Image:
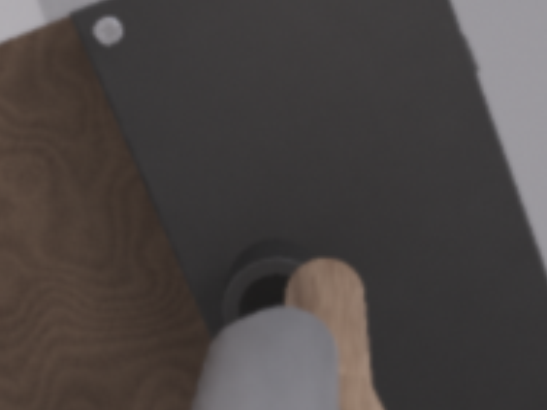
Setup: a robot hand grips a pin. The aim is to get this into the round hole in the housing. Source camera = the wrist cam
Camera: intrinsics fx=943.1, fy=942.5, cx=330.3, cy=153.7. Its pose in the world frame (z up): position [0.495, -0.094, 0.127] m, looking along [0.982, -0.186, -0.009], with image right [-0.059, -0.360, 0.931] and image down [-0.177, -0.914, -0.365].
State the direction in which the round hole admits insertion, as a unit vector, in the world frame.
[1.00, 0.00, 0.00]

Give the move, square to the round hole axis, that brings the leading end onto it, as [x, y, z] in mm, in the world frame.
[0.0, -3.8, -9.8]

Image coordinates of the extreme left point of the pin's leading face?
(293, 294)

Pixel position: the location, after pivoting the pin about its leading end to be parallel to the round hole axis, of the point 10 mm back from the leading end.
(328, 313)

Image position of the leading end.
(325, 292)

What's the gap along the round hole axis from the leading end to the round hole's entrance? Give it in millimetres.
12 mm

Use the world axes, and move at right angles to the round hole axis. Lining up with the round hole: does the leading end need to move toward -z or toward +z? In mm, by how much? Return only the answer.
10 mm -z

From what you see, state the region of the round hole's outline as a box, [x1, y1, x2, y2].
[238, 273, 314, 346]

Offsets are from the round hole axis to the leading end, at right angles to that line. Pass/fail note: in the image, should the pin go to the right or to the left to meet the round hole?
To the left

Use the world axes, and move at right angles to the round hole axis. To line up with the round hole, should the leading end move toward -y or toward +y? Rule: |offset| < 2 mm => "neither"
-y

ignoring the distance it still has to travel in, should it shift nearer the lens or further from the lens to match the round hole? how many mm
further from the lens, 6 mm

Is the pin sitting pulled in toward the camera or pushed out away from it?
Pulled in toward the camera, 6 mm.

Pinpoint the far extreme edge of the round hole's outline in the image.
(279, 345)

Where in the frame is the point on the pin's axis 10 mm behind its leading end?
(324, 318)

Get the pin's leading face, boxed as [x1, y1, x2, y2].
[293, 262, 356, 321]

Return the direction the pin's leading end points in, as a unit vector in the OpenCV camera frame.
[0.00, -0.25, 0.97]

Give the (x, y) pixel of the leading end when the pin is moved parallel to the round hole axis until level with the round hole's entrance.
(321, 270)

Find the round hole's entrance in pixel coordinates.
(276, 310)
